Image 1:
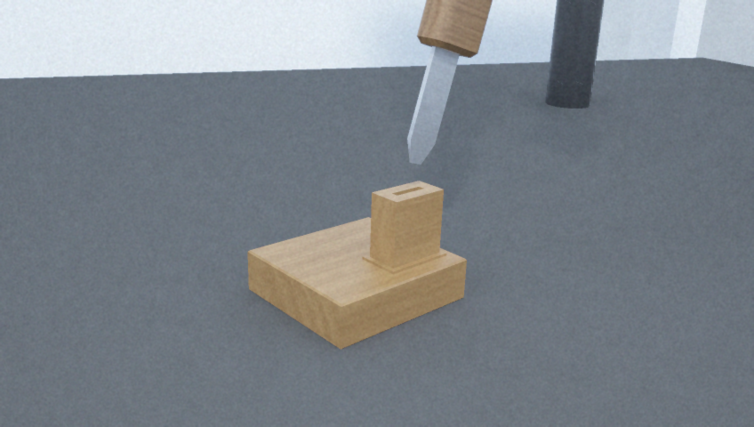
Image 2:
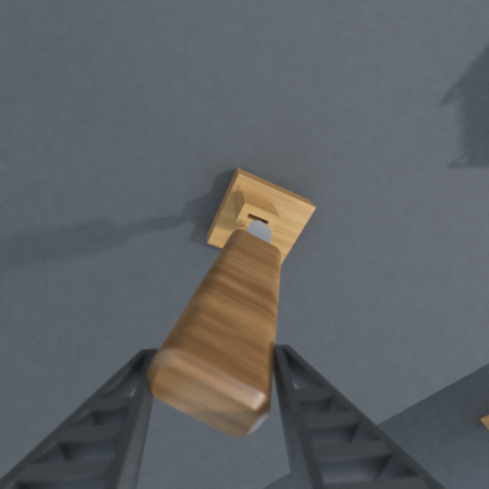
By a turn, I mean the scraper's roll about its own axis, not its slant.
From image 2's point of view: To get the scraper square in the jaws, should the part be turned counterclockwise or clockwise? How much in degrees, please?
Counterclockwise, 24°
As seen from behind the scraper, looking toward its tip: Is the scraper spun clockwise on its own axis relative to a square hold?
Yes
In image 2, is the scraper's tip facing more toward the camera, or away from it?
Away
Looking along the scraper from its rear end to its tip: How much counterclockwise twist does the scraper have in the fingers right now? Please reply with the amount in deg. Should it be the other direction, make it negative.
-24
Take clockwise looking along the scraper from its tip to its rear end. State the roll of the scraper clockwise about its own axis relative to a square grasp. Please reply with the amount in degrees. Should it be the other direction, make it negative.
-24
